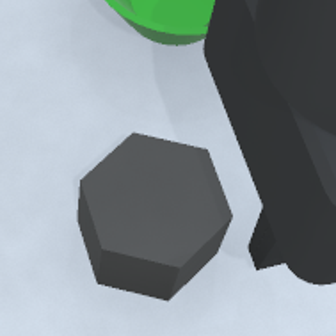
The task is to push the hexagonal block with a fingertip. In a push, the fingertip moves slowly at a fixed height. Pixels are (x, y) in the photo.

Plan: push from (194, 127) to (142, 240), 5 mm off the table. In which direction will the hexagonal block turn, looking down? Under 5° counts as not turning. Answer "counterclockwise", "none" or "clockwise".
none
